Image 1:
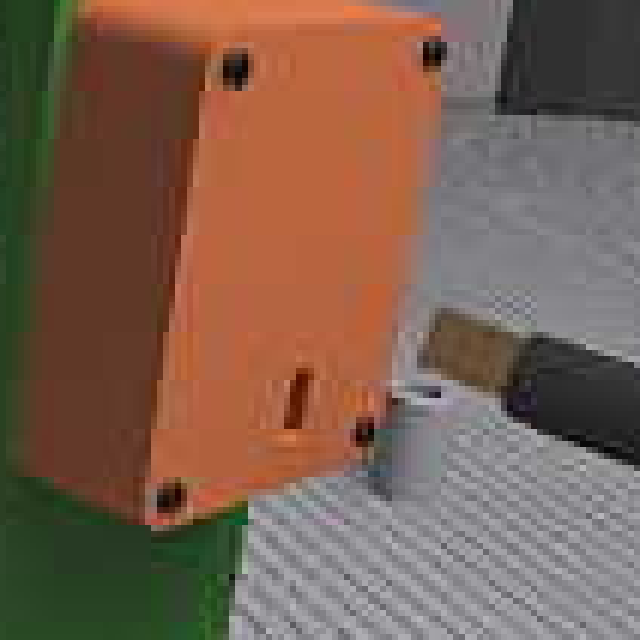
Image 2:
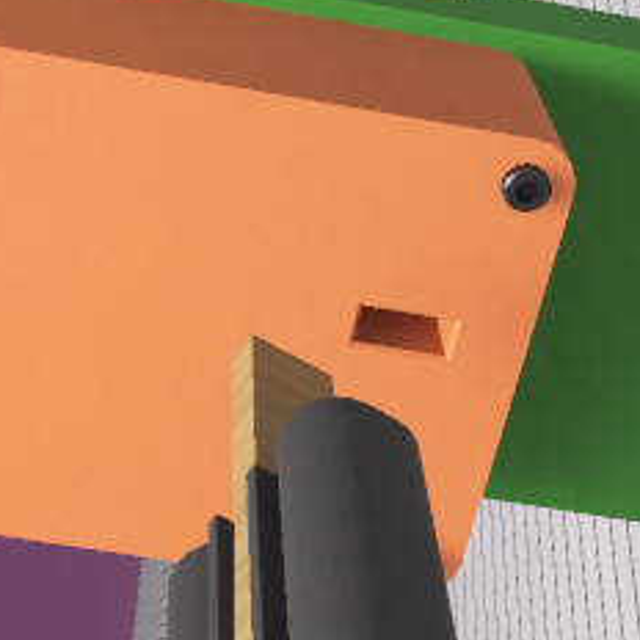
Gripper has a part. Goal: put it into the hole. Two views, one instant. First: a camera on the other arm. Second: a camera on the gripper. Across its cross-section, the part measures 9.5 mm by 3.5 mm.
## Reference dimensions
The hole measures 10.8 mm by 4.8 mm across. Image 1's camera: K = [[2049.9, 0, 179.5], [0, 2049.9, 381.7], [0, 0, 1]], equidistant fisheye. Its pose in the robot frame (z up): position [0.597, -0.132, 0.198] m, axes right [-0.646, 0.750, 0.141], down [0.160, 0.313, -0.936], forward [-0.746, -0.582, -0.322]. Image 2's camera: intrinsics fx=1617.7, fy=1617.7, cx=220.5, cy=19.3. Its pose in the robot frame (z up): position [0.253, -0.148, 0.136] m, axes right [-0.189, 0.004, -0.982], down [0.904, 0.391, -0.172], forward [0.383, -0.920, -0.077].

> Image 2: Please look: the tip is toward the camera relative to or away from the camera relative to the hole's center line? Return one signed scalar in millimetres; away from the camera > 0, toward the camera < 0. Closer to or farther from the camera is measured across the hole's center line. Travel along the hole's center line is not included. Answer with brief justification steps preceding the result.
Image 2: tip at [282, 362], hole at [404, 333]
Image 1: tip at [430, 337], hole at [298, 404]
Let g be the gap along the axis, d the offset away from image 2's camera, and s the offset to the right in image 2
s ≈ -13.1 mm
In image 2 it looks 0.5 mm out along the axis: 0.55 g + 0.84 d + 0.05 s = 0.5
In image 1 it looks 14.7 mm out along the axis: 0.86 g - 0.38 d + 0.34 s = 14.7
Solving: g = 17.7 mm, d = -10.2 mm
Final answer: -10.2

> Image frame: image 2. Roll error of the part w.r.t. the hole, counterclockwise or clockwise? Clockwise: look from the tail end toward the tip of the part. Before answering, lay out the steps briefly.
Across its tip, its midline runs from [248, 344] to [316, 380]
Matched to the hole, that would run from [242, 356] to [322, 369]
So it's rolled about 21° clockwise
Final answer: clockwise

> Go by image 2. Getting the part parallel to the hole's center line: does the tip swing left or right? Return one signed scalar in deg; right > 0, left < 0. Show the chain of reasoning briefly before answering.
Tip at [282, 362]
10 mm back along its center line: [285, 427]
If it were straight, that would be at [287, 422]
The difference has a component of 2.3 px left
At about 10.66 px/mm, that's 2.3 / 10.66 = 0.2 mm
Its tail end leans asin(0.2 / 10) = 1° that way, so its tip points right
Final answer: -1

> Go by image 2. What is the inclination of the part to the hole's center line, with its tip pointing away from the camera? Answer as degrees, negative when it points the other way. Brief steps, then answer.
If it were straight, the part would be seen about 34° from end-on
It's seen about 37° from end-on
Its tail end leans 37 - 34 = 3° away from the camera, so its tip points toward the camera
Final answer: -3

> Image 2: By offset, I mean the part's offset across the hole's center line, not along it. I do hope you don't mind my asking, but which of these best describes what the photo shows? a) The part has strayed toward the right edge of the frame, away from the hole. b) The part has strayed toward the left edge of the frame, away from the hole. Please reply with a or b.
b
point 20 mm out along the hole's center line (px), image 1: [405, 446]
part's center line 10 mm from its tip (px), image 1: [485, 358]
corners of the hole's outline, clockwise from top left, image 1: [294, 374], [312, 369], [301, 434], [283, 439]
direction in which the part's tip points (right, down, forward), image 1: [-0.73, -0.32, 0.61]
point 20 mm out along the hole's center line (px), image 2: [427, 442]
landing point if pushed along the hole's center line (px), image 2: [275, 270]
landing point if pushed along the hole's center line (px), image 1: [334, 302]
